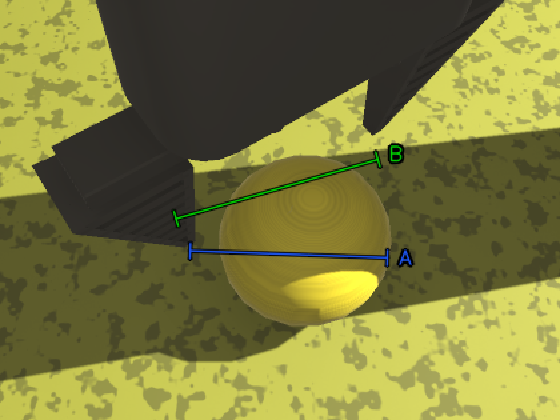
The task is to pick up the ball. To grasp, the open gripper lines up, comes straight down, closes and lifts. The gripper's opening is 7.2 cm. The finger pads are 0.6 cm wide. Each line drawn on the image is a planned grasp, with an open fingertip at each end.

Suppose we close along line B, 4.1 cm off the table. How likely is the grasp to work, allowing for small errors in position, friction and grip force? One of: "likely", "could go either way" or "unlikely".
unlikely
